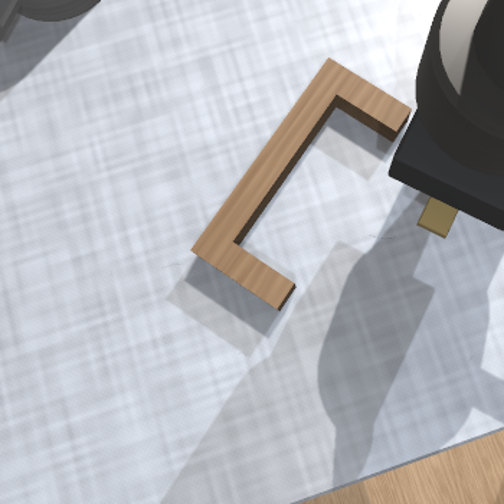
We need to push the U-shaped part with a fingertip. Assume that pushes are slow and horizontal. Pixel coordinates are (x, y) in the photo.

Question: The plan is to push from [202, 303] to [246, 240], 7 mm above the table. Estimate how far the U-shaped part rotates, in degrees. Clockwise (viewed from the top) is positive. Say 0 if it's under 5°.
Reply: 0
